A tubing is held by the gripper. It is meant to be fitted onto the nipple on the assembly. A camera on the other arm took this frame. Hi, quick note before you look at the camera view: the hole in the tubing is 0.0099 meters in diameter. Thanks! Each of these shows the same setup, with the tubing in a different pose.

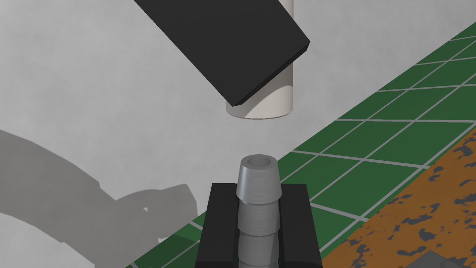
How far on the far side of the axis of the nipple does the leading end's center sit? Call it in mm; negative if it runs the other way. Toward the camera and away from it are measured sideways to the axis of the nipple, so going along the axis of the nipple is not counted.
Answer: 0
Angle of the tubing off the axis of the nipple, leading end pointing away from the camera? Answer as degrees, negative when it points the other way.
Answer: -4
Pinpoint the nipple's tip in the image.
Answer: [259, 161]
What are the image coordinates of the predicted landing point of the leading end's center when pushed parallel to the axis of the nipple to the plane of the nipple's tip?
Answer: [259, 161]

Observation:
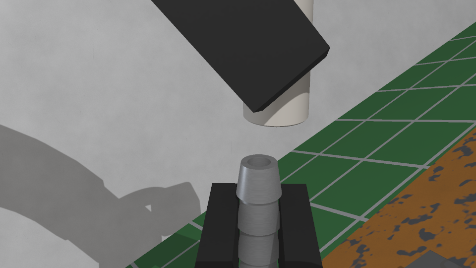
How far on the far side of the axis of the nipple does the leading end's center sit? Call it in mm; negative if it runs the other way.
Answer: 2
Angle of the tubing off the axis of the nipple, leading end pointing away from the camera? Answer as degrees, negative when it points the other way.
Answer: 0
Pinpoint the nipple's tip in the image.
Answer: [259, 161]
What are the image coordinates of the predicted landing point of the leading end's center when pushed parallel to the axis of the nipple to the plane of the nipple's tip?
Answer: [274, 158]

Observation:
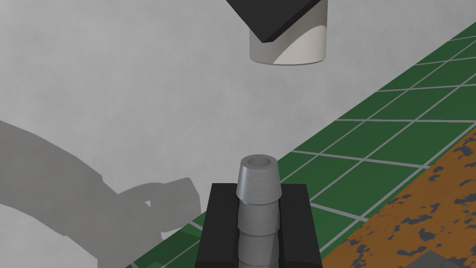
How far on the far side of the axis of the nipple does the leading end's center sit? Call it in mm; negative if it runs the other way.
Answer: -7
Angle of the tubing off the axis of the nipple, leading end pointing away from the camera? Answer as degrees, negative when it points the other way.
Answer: -2
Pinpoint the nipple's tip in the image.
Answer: [259, 161]
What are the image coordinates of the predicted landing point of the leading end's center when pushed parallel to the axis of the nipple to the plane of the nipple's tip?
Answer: [284, 178]

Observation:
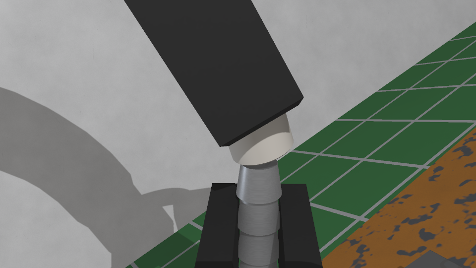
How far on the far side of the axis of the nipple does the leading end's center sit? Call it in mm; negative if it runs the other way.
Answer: 1
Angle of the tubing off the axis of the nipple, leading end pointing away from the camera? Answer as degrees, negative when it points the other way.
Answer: 4
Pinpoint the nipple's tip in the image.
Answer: [259, 161]
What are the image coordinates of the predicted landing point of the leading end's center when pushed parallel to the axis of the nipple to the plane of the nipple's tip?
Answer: [262, 159]

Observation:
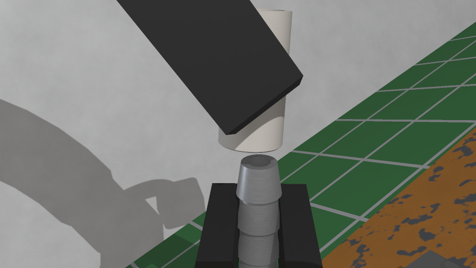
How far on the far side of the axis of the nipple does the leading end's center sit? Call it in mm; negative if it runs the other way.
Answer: 1
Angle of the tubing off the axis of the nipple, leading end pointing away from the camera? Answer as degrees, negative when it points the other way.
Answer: -6
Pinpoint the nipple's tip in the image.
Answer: [259, 161]
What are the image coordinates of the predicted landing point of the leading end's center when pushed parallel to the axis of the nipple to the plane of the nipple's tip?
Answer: [250, 160]

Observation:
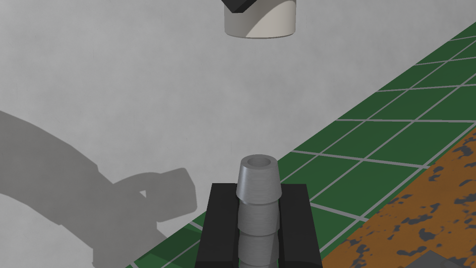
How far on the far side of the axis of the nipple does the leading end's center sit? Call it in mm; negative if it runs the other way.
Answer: 0
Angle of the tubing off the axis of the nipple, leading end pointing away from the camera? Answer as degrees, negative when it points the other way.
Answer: 0
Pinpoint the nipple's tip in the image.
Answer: [259, 161]
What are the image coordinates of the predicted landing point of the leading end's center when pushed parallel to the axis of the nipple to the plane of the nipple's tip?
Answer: [259, 161]

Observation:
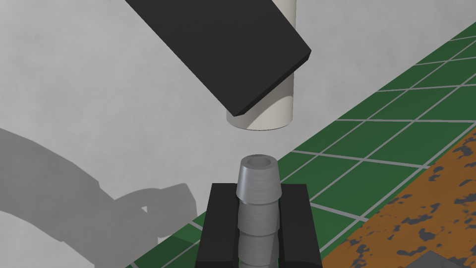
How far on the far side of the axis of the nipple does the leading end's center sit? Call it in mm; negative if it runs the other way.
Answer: 0
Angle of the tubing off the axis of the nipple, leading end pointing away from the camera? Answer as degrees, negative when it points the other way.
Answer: 0
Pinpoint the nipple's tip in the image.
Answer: [259, 161]
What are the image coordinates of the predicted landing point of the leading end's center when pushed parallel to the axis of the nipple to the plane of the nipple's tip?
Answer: [259, 161]

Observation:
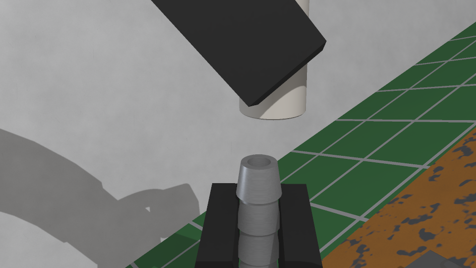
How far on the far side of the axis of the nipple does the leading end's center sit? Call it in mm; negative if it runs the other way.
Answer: 1
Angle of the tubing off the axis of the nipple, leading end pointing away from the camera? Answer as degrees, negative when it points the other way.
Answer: -3
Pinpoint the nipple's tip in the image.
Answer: [259, 161]
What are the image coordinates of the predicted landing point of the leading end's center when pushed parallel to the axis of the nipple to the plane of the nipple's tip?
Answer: [271, 160]
